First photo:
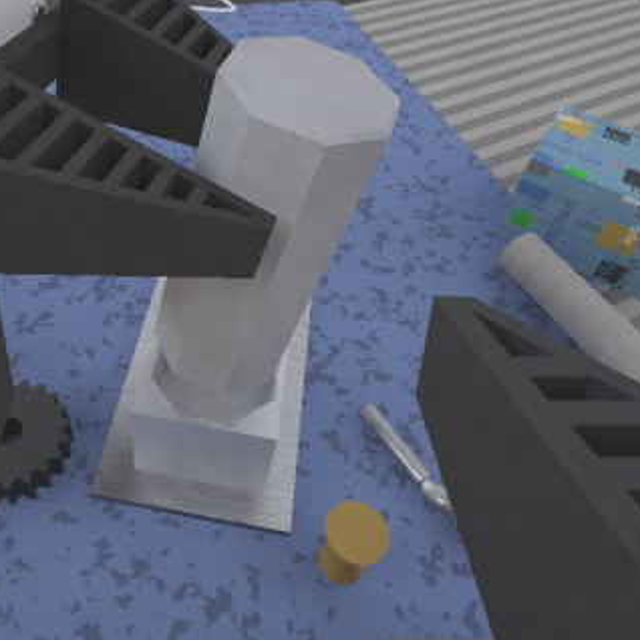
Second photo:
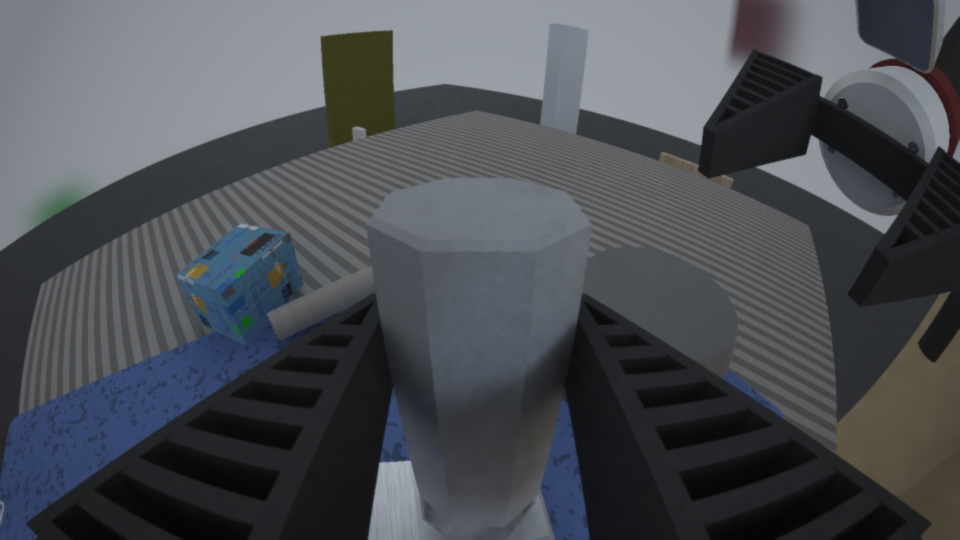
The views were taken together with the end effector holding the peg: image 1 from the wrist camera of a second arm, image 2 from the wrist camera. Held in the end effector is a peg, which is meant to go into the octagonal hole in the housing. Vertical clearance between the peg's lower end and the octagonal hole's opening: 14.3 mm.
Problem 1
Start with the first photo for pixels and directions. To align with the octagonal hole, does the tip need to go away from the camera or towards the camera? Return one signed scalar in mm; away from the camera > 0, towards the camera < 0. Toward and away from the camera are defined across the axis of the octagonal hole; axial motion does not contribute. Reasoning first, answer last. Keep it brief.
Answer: The first photo: tip at (218, 339), octagonal hole at (216, 365)
The second photo: tip at (478, 478), octagonal hole at (475, 491)
Let g be the gap along the axis, d the offset away from the first photo's camera, and s the offset to the right in the first photo
s ≈ -0.1 mm
In the first photo it looks 7.9 mm out along the axis: 0.58 g + 0.81 d = 7.9
In the second photo it looks 0.5 mm across the axis (right is positive): -0.94 d - 0.34 s = 0.5
Solving: g = 14.3 mm, d = -0.5 mm
Answer: 0.5

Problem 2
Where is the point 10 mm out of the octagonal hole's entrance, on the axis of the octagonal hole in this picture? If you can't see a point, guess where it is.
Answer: (218, 347)

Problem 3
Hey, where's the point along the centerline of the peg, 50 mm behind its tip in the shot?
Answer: (261, 223)

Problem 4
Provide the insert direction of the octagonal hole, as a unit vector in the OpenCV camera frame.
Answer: [-0.06, 0.70, 0.71]

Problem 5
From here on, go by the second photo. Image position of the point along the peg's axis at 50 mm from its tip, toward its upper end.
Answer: (478, 372)

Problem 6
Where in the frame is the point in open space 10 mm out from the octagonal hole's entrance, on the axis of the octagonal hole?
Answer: (476, 482)

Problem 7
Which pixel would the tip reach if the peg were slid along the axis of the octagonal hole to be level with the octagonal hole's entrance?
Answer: (477, 491)

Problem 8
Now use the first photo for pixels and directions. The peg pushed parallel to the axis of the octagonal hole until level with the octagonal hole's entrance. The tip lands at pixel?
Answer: (215, 367)
